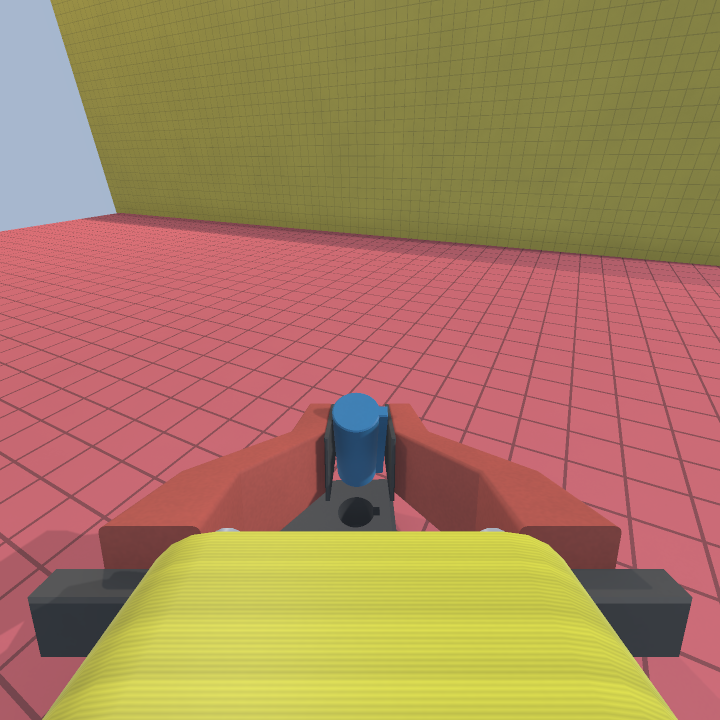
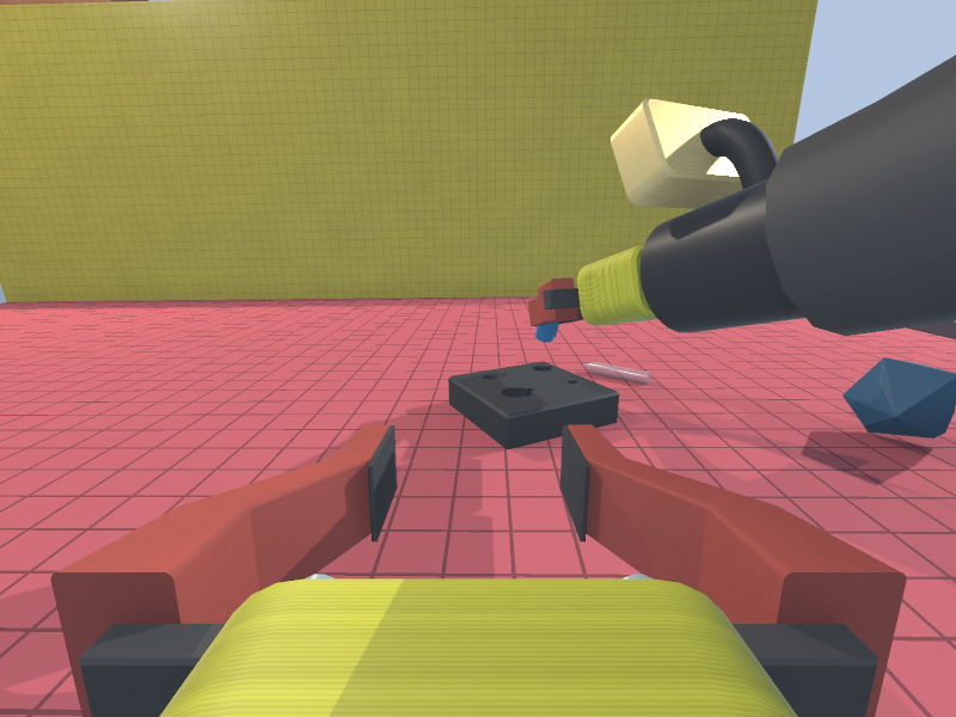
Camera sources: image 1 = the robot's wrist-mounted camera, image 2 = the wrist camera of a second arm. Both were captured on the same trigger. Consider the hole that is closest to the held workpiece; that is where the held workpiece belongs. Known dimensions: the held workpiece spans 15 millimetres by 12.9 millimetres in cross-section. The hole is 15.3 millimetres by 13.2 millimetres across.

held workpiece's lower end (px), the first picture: [356, 468]
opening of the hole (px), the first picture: [356, 511]
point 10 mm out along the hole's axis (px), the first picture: [355, 492]
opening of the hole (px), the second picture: [541, 368]
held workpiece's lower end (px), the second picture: [544, 337]
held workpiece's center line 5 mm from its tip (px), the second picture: [545, 331]
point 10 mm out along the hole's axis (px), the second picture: [541, 355]
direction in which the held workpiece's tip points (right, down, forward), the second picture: [-0.14, 0.83, 0.54]
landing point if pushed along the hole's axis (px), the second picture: [543, 368]
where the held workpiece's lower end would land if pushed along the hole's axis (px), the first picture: [358, 514]
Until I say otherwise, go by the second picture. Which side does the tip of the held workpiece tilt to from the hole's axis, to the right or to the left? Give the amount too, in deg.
left, 11°
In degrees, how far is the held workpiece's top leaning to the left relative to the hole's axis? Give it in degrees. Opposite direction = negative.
-11
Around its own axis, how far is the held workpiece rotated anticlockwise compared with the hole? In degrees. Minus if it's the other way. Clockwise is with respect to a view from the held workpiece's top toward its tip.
-1
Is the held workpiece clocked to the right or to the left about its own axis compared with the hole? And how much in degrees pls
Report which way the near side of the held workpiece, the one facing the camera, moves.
left, 1°
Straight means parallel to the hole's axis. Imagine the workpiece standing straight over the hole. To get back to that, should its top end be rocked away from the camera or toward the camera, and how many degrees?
Away from the camera, 15 degrees.
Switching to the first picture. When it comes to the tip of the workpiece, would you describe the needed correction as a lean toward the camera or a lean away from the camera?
Toward
